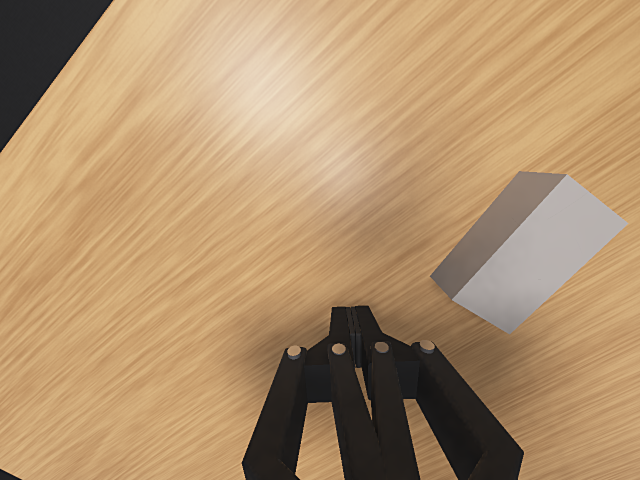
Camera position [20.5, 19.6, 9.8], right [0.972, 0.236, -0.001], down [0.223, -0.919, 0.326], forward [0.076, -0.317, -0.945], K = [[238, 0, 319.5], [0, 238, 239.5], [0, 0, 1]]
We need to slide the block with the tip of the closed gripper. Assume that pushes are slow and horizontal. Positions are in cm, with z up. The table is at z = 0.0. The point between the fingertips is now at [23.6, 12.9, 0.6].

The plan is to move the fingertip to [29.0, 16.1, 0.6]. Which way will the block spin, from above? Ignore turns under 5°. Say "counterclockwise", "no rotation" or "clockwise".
counterclockwise

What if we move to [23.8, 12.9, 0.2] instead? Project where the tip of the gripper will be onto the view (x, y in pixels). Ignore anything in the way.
[352, 316]
